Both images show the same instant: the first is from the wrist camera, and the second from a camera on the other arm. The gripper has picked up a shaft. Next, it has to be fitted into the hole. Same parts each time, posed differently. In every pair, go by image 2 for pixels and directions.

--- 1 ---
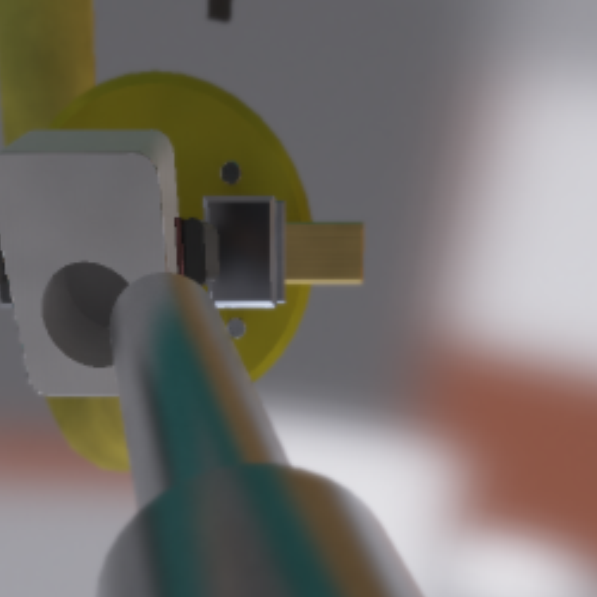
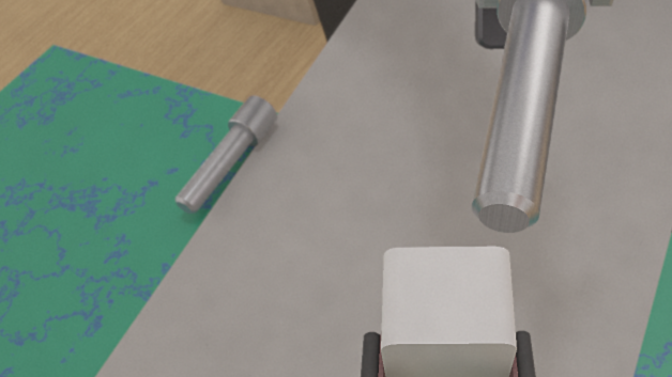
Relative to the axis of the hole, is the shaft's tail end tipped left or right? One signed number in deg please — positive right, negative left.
12

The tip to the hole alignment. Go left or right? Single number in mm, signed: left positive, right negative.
13.2
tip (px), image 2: [503, 218]
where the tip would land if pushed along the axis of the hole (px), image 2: [508, 284]
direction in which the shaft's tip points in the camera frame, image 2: [-0.21, 0.86, -0.47]

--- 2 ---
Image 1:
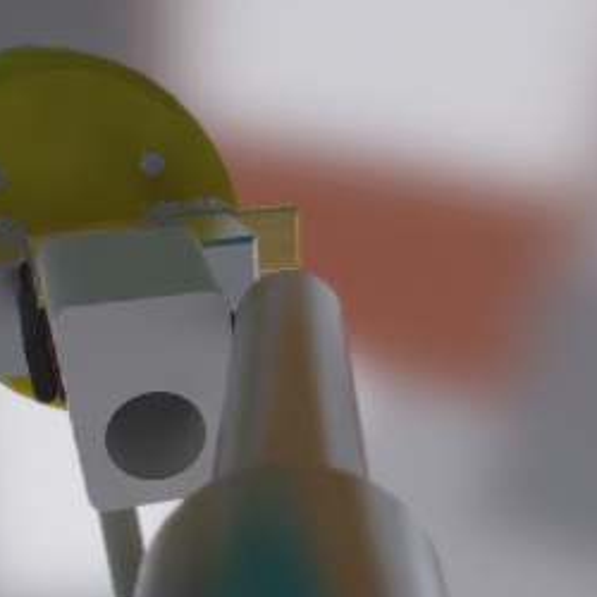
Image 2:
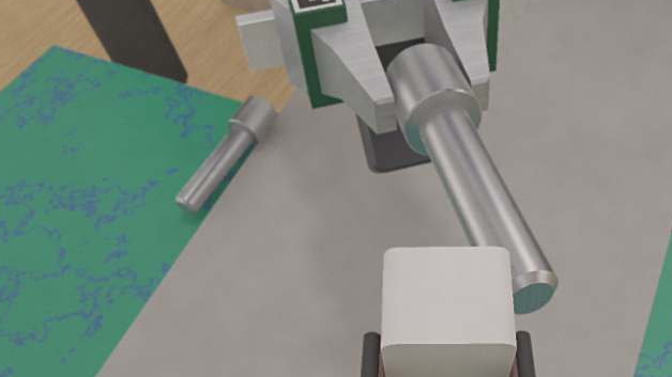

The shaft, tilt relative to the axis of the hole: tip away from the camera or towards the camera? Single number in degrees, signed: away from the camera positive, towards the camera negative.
-10

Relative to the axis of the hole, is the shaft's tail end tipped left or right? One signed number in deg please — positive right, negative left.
-17

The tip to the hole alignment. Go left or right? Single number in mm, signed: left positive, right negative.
18.4
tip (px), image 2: [530, 299]
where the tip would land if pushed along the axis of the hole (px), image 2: [531, 311]
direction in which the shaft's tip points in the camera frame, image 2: [0.28, 0.73, -0.63]

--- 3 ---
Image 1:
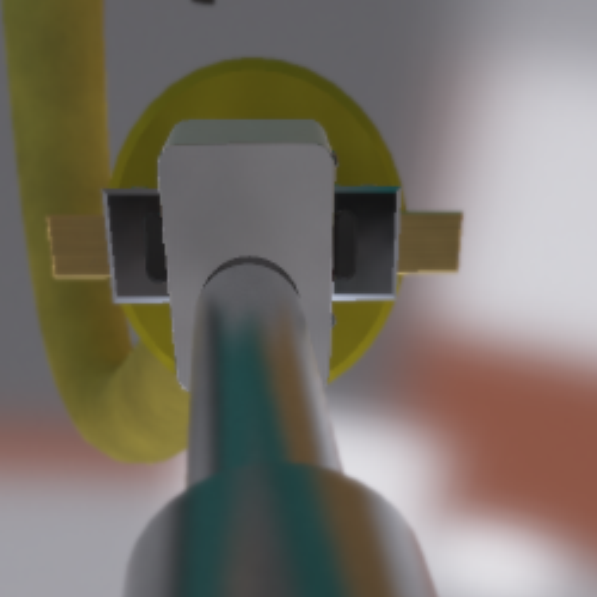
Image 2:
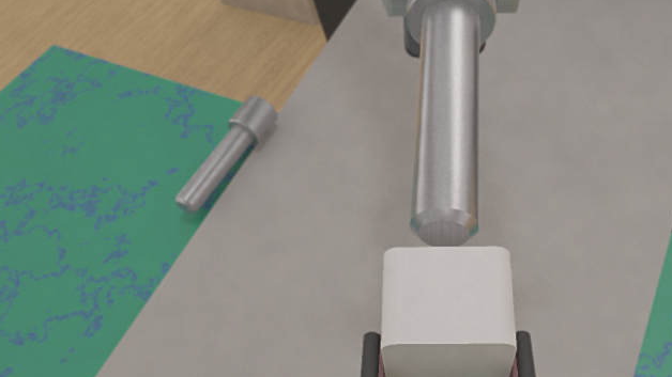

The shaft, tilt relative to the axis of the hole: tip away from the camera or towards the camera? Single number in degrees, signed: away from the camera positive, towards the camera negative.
0

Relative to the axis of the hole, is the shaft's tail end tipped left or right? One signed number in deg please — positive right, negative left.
3

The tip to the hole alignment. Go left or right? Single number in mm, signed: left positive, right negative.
-0.1
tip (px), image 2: [443, 234]
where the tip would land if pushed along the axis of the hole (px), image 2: [444, 283]
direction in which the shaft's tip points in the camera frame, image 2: [-0.05, 0.87, -0.49]

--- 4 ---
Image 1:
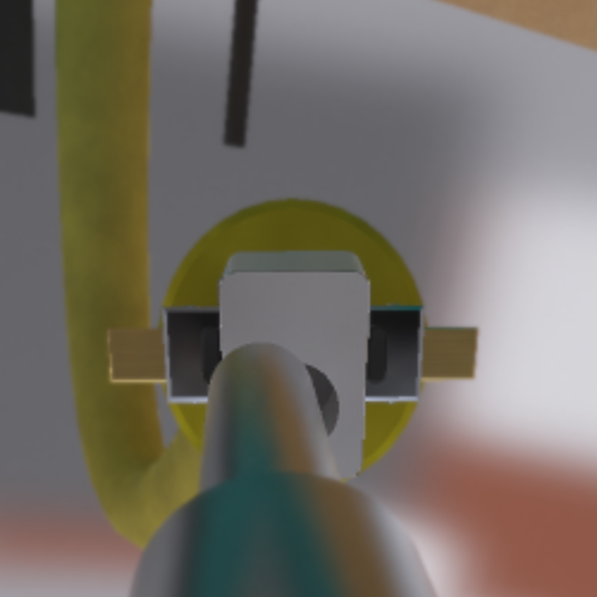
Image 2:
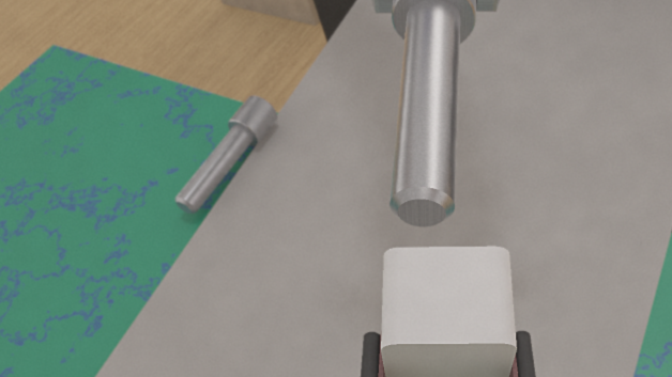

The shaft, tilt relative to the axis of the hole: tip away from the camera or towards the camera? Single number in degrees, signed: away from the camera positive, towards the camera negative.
-1

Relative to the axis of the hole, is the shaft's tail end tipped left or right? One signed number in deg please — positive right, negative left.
3

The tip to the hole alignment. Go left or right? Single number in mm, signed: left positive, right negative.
-5.0
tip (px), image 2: [421, 213]
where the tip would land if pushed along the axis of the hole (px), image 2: [421, 295]
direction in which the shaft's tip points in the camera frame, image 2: [-0.05, 0.86, -0.51]
